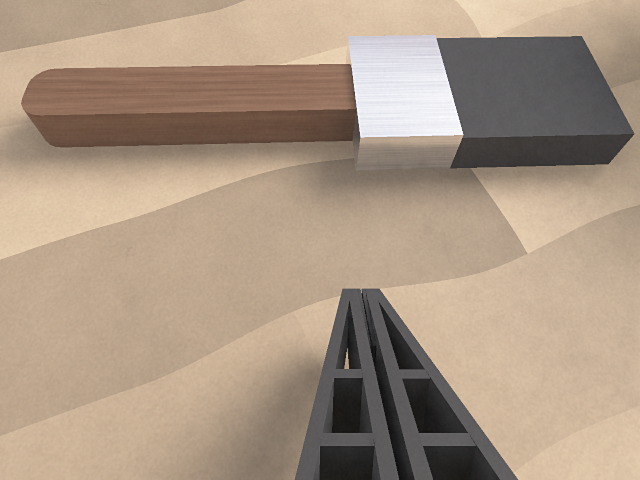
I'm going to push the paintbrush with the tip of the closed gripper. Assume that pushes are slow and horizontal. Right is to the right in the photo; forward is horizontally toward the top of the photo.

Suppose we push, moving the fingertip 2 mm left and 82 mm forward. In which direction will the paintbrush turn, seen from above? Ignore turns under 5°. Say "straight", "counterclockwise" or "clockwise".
clockwise

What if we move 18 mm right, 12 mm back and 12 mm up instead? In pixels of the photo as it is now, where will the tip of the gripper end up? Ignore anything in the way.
(475, 350)

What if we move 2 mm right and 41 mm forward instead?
(360, 157)

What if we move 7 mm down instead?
(356, 322)
